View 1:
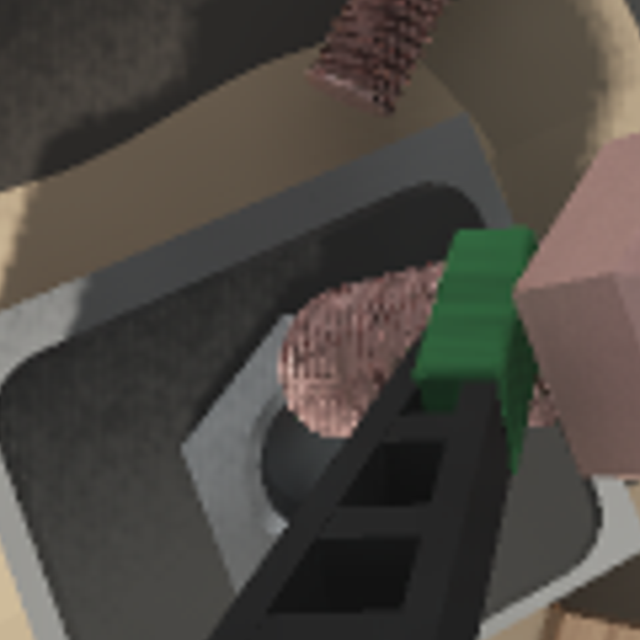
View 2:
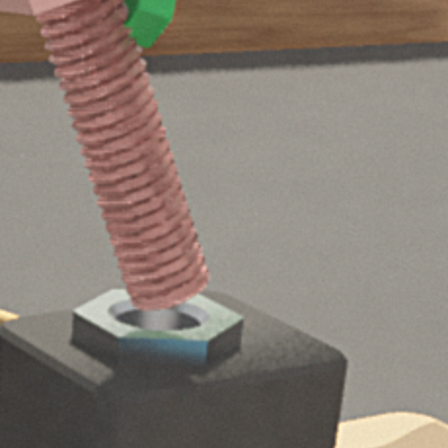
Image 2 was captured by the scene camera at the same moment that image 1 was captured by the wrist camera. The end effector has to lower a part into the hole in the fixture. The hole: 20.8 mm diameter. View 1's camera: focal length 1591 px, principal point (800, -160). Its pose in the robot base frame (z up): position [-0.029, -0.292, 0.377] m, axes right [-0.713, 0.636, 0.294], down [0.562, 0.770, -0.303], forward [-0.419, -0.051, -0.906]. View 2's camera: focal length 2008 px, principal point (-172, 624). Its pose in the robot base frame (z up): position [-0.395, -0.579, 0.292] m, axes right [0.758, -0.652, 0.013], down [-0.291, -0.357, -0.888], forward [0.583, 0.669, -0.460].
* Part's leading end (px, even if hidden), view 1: (347, 361)
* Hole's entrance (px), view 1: (339, 456)
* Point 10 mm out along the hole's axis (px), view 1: (341, 459)
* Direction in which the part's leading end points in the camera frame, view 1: [-0.63, 0.30, 0.72]
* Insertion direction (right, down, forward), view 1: [-0.29, 0.30, 0.91]
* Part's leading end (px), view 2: (170, 291)
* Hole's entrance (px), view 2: (158, 313)
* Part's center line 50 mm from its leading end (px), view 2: (107, 92)
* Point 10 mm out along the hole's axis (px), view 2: (162, 273)
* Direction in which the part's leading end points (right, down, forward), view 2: [0.36, 0.80, 0.47]
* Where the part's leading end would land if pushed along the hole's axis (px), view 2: (166, 330)
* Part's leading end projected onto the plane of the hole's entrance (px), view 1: (345, 362)
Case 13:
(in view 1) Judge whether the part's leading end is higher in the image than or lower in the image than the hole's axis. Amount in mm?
Higher, 12 mm
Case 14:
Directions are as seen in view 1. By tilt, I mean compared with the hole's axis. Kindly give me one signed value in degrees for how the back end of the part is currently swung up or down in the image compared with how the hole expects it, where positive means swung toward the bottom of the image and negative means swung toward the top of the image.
-3°
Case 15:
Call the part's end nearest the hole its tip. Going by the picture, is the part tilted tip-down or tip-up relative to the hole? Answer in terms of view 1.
tip-down
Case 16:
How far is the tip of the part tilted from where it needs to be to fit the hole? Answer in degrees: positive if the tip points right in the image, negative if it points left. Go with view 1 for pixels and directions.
-22°
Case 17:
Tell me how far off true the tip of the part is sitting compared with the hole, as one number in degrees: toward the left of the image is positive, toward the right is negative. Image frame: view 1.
22°
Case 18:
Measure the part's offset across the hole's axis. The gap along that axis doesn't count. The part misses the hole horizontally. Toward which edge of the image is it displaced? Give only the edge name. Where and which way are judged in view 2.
right
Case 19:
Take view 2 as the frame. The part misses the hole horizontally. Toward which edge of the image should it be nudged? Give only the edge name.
left
